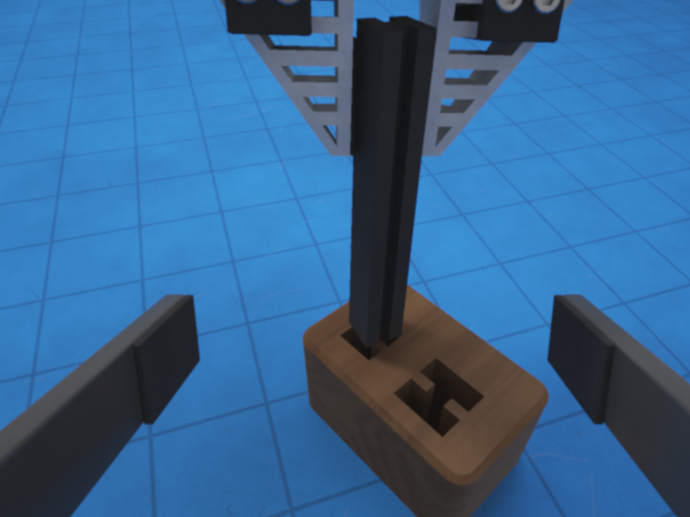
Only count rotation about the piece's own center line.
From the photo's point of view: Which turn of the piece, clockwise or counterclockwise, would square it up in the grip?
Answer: Clockwise

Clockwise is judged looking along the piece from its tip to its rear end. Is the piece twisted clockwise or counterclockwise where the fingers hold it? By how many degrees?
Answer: Clockwise, 22°

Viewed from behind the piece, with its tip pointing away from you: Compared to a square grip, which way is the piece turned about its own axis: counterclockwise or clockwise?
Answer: Counterclockwise

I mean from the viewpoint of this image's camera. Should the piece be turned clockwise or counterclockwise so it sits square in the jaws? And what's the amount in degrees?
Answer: Clockwise, 22°
